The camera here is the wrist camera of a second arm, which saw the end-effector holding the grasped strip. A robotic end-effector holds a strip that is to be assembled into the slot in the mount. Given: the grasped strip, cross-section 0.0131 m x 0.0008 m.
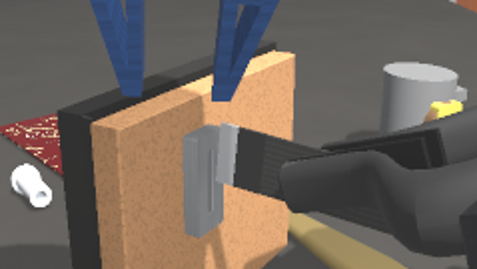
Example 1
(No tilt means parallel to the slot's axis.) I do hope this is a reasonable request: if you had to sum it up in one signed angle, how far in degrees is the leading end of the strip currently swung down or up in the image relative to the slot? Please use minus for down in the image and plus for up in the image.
+3°
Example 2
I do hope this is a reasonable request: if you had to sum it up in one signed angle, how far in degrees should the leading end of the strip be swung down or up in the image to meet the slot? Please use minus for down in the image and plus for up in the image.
-3°
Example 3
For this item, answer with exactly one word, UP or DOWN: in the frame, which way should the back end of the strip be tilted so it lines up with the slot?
UP
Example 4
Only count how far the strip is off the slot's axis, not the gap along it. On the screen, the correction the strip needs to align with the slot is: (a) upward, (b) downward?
(b) downward
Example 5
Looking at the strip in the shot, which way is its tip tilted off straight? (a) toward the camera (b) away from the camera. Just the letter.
a
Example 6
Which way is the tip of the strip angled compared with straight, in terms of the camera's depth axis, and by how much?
Toward the camera, 7°
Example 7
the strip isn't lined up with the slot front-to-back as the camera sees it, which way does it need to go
back, away from the camera
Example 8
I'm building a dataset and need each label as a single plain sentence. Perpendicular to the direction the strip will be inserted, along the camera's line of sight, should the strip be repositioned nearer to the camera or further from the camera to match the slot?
It should be repositioned further from the camera.
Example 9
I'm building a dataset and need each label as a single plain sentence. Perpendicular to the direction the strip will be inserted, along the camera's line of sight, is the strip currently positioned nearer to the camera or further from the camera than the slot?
It is positioned nearer to the camera.
